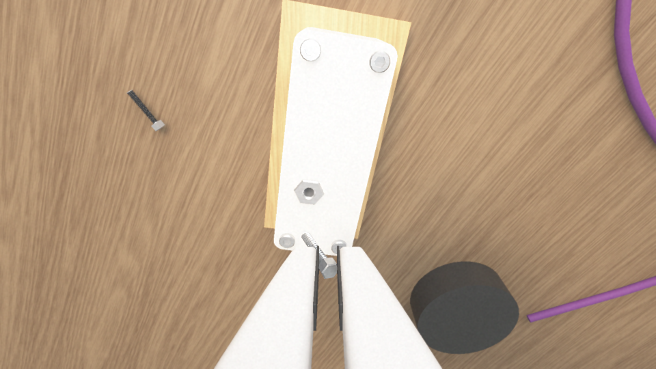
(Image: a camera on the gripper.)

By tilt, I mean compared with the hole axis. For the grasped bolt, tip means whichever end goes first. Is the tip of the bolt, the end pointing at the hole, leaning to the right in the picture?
No
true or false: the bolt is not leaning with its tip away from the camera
false
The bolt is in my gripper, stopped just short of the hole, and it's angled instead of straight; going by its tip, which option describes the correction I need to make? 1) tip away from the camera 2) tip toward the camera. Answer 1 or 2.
2
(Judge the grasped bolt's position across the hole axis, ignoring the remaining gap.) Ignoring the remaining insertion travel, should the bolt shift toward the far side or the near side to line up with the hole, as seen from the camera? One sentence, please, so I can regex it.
It should shift toward the near side.
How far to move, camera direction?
0.8 mm toward the camera.
